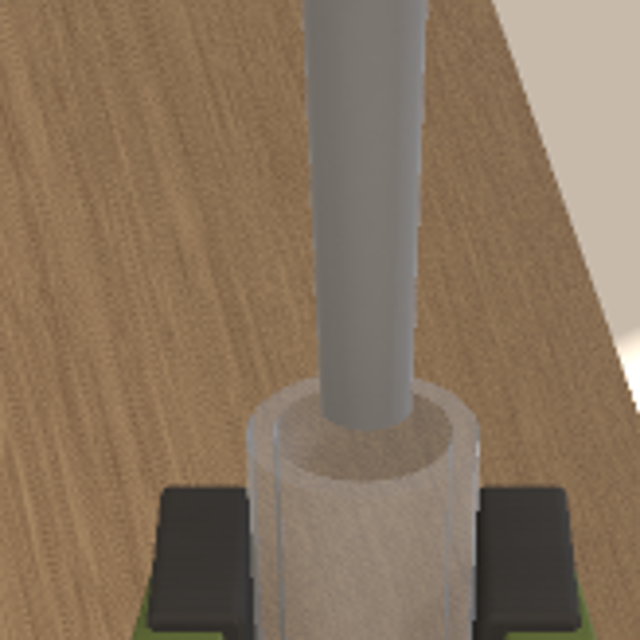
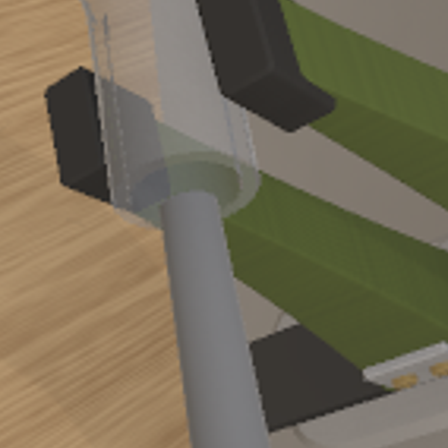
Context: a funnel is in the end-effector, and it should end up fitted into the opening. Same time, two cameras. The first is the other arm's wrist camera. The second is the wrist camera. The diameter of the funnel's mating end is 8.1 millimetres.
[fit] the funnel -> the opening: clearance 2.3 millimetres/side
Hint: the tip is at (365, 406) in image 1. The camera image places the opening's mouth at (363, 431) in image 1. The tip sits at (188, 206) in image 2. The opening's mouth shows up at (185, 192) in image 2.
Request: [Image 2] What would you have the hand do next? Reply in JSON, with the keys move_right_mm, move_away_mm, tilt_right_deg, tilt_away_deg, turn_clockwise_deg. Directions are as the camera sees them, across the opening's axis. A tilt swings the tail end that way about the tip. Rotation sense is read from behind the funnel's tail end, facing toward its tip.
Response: {"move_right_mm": -0.1, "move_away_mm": 0.3, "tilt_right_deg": 0, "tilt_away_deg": 0, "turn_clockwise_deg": 0}
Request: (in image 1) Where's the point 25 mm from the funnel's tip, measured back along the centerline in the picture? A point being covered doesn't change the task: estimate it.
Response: (364, 71)
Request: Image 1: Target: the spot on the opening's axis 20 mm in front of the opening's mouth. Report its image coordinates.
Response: (361, 173)
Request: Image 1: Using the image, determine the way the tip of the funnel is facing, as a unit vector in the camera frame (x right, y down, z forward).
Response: [0.00, 0.80, 0.60]
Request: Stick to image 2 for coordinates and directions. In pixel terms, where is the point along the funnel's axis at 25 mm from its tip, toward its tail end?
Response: (225, 417)
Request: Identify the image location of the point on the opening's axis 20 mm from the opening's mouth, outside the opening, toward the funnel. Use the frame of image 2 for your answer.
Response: (213, 355)
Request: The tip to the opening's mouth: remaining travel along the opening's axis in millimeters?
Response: 2 mm
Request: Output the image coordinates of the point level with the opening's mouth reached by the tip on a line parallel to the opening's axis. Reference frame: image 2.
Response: (185, 191)
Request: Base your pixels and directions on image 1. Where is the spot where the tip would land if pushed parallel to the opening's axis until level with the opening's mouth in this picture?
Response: (366, 429)
